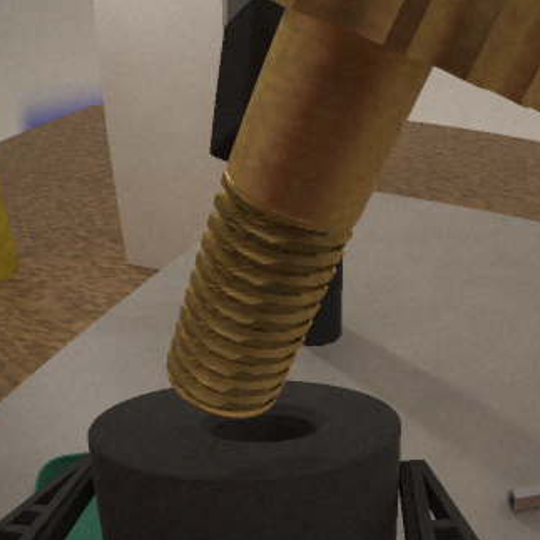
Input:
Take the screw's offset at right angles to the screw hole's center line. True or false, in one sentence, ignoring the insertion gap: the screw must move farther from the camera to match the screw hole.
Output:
True, it must move farther from the camera.
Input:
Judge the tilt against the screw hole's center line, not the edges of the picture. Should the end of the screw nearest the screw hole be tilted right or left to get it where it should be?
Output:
right
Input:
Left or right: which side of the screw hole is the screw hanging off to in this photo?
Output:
left
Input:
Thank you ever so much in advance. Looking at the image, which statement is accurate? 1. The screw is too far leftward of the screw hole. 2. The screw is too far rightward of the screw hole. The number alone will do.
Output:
1
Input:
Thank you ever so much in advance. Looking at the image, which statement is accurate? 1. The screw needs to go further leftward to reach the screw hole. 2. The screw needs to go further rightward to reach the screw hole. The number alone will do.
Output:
2
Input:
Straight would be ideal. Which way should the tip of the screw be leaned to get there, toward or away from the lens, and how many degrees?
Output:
Toward the lens, 28°
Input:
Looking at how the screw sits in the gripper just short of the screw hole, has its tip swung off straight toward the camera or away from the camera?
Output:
Its tip has swung 28° away from the camera.
